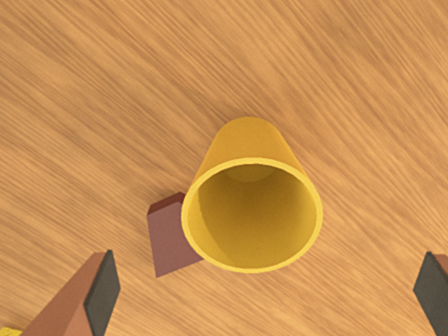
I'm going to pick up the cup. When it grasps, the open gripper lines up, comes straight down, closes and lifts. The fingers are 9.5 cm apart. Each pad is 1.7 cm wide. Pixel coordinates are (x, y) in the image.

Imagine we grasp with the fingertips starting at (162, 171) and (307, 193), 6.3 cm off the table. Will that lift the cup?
No
